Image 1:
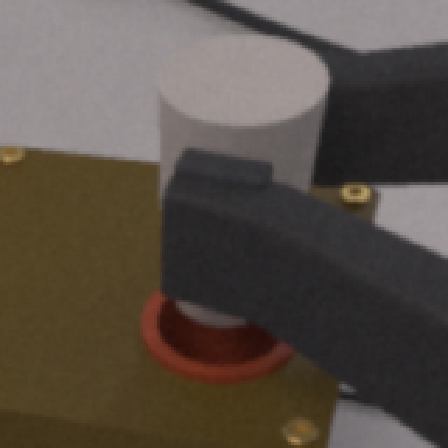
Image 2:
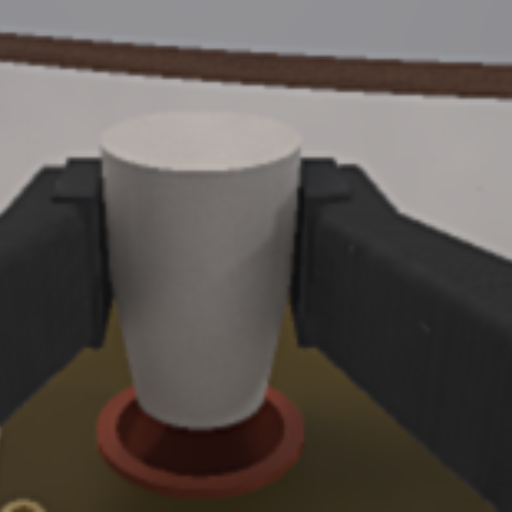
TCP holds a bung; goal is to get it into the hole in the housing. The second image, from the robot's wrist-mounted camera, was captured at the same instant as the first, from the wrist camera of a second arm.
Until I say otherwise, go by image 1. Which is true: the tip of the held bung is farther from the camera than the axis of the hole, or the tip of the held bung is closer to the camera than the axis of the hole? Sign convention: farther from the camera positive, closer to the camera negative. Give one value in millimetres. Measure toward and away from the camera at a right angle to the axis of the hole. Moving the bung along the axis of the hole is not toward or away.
0.0
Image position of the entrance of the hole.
(221, 320)
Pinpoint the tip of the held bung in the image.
(224, 292)
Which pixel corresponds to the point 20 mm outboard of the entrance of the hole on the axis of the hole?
(229, 235)
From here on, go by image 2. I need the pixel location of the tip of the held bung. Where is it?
(200, 391)
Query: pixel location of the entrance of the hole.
(200, 425)
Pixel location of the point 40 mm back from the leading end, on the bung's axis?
(201, 156)
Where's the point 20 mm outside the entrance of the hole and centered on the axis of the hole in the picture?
(200, 322)
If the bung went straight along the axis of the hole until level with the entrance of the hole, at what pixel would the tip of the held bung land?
(200, 425)
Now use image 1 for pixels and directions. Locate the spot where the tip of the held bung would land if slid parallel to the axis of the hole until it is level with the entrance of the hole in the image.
(222, 320)
